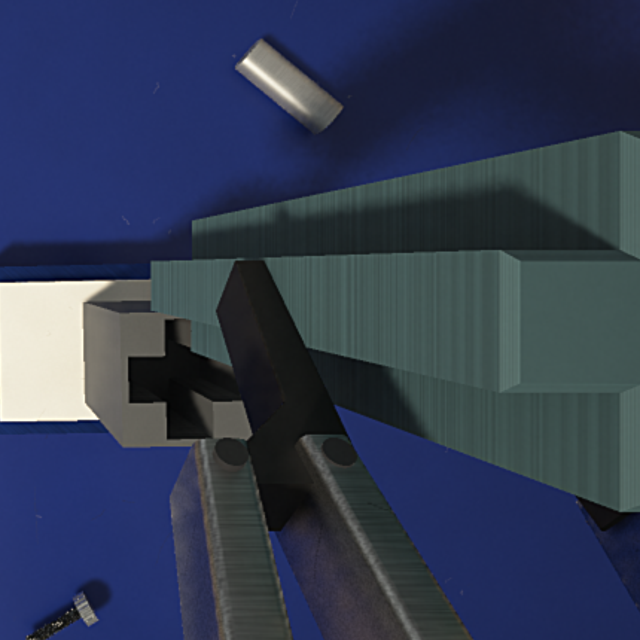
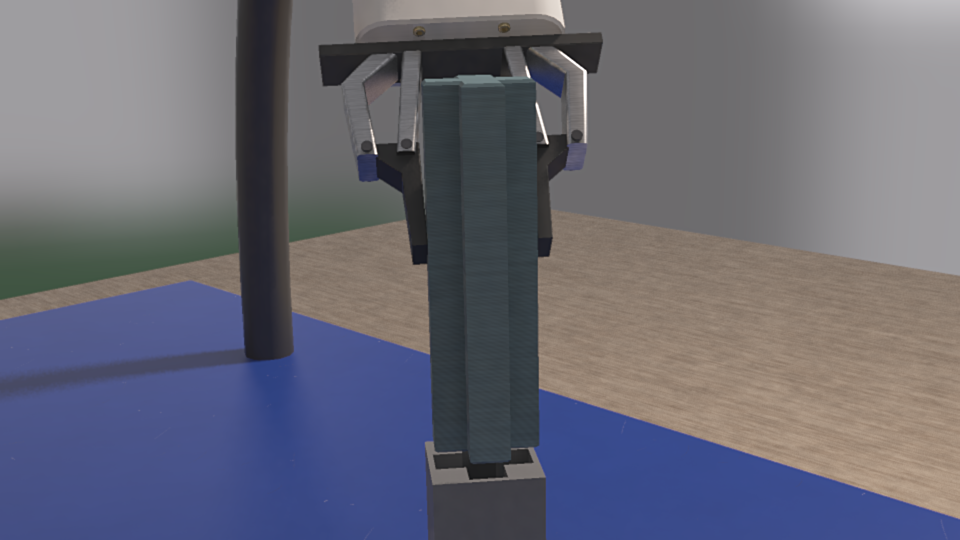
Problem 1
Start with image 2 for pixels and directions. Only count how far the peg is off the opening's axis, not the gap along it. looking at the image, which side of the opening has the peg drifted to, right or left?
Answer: right
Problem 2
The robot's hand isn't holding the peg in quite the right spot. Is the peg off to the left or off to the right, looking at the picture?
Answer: It's off to the right.
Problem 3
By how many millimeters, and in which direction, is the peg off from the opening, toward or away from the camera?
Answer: 32.0 mm toward the camera
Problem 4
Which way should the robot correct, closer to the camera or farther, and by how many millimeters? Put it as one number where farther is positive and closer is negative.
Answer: +32.0 mm
